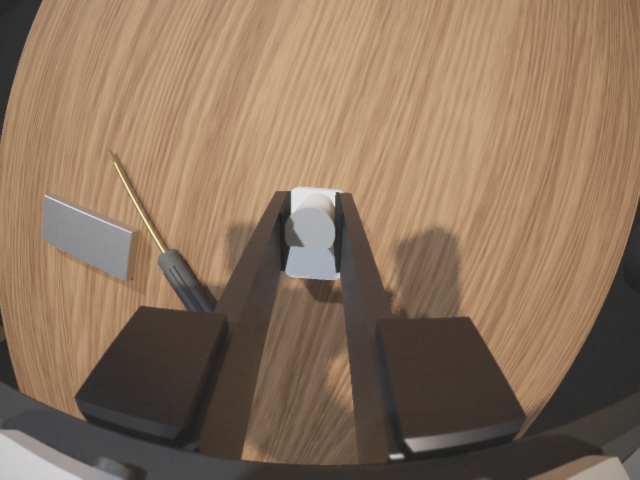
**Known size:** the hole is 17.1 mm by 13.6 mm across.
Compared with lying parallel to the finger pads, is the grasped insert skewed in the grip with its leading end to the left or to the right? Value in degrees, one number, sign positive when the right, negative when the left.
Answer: 3
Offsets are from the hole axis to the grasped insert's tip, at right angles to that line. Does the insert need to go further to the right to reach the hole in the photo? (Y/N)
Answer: N
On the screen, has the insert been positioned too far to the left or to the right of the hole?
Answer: It has been positioned too far to the right.
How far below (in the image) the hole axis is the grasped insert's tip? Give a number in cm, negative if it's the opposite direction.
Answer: -1.74
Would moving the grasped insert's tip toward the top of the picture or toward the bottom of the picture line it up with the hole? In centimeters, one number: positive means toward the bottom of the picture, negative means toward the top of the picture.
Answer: 1.74
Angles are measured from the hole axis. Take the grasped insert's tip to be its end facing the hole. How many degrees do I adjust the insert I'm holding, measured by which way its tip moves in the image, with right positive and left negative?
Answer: -3°
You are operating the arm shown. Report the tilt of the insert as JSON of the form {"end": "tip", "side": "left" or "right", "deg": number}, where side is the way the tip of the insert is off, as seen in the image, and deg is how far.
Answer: {"end": "tip", "side": "right", "deg": 3}
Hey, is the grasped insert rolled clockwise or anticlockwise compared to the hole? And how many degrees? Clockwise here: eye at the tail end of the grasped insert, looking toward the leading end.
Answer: anticlockwise, 3°
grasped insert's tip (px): (318, 208)
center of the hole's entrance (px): (314, 239)
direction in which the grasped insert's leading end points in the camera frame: [0.04, -0.22, 0.97]
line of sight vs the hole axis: 13°
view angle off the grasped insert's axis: 8°
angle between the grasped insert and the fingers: 11°
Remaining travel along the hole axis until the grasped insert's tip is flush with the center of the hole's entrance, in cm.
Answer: Unclear when looking along the axis: probably 0.00 to 1.40 cm. A side view would help.
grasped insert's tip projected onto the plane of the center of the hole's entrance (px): (318, 207)
